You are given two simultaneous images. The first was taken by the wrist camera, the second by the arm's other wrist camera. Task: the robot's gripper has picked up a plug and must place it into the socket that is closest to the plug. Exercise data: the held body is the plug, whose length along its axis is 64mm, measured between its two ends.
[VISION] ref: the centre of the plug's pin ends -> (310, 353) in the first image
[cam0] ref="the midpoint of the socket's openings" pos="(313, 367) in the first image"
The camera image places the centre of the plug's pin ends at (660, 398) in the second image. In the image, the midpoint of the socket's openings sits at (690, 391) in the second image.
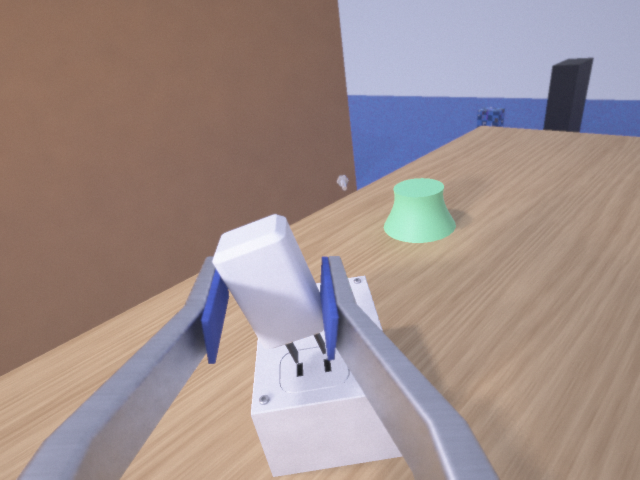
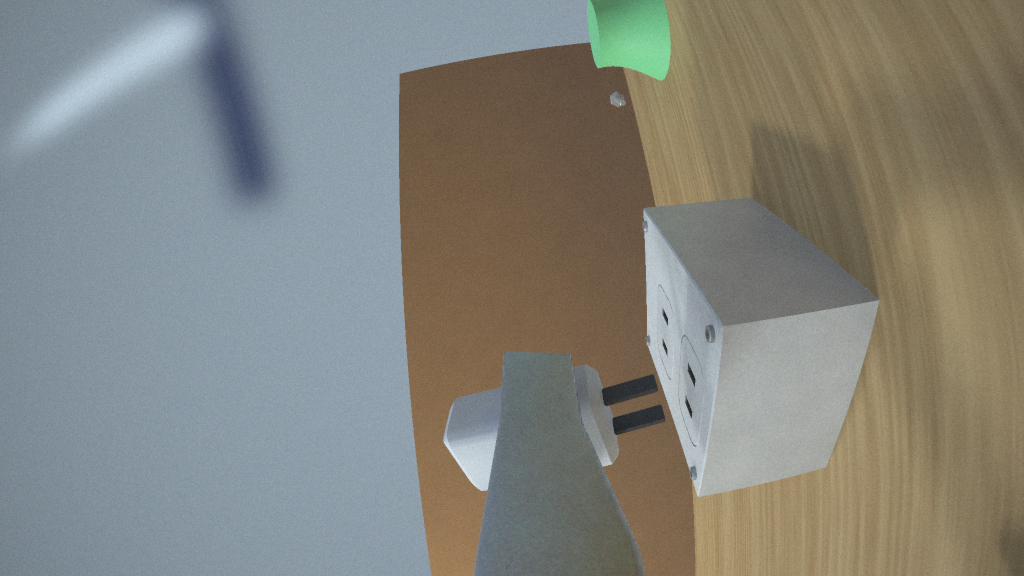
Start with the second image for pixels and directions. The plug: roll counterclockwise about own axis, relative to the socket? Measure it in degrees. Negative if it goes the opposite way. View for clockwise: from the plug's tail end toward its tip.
0.0
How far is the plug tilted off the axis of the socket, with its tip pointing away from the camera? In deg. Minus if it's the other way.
-9.4
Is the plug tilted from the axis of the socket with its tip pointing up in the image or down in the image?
up
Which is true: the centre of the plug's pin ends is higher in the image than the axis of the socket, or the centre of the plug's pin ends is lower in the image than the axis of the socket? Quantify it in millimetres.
lower, 0.6 mm
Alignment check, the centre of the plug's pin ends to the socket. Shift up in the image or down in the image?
up
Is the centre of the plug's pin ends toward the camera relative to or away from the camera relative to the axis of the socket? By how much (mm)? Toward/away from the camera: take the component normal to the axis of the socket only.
toward, 0.8 mm
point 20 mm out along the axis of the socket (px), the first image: (306, 334)
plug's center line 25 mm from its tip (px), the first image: (288, 311)
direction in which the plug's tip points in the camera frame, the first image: [0.35, 0.82, 0.46]
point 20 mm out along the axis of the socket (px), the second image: (624, 400)
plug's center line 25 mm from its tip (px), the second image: (579, 420)
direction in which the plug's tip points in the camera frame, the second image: [0.93, -0.29, -0.22]
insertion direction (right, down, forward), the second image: [0.99, -0.12, -0.11]
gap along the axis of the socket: 9.5 mm
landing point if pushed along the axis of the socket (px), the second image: (691, 393)
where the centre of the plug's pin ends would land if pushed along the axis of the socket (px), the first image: (314, 369)
